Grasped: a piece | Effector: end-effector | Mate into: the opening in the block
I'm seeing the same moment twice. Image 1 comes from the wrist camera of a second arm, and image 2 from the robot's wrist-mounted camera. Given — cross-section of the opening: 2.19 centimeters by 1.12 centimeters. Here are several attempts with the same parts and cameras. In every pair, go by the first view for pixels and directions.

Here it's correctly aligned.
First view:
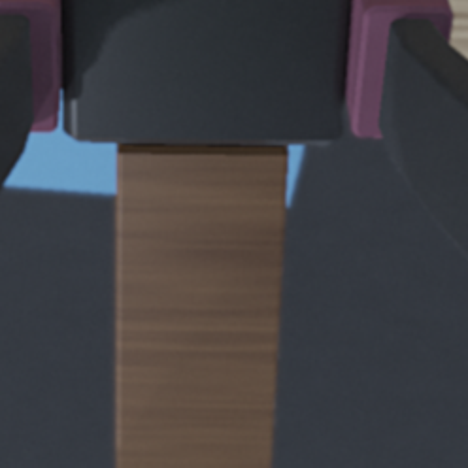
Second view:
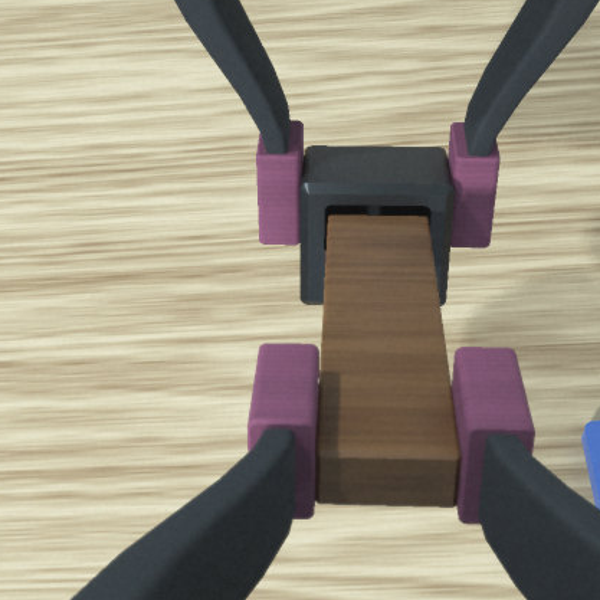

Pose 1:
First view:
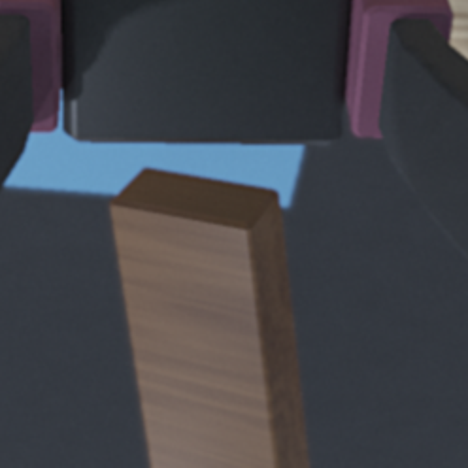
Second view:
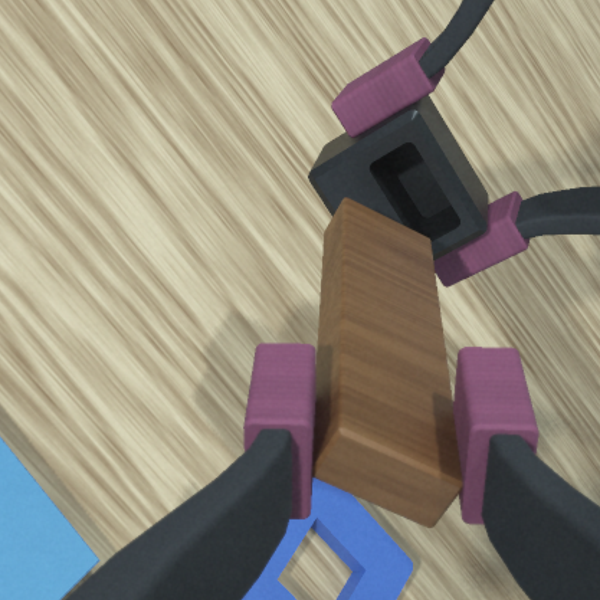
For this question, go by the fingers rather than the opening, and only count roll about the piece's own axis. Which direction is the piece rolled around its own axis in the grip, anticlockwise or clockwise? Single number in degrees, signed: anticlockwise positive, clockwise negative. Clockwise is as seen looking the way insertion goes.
-27.3
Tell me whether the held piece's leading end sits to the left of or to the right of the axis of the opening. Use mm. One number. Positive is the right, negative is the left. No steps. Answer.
-0.8
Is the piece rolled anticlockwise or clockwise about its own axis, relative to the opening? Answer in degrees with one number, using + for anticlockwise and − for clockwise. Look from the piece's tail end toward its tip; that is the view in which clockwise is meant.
28.6
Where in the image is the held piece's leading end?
[193, 193]
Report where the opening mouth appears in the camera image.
[202, 108]
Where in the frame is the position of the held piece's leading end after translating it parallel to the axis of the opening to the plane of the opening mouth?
[196, 78]

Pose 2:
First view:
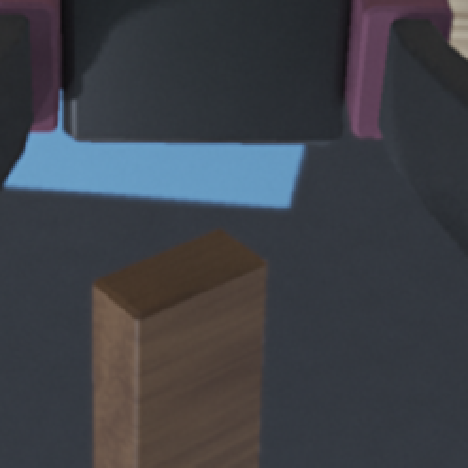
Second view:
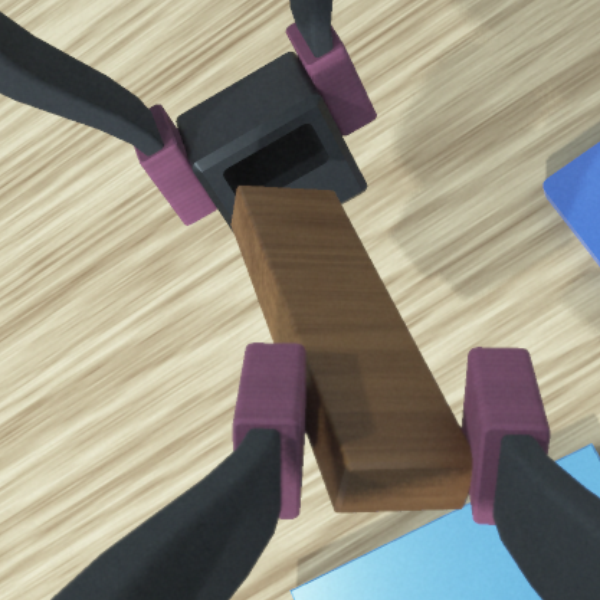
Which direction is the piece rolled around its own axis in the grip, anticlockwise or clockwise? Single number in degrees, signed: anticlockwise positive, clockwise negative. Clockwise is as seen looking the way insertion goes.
-10.9
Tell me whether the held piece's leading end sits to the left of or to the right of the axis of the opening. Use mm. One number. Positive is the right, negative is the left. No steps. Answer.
-2.0
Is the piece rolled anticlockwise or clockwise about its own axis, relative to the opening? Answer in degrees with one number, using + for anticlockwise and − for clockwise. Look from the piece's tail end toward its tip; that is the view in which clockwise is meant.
-36.8
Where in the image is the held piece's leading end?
[181, 268]
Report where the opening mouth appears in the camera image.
[202, 108]
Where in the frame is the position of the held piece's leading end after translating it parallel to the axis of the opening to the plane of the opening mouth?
[184, 124]
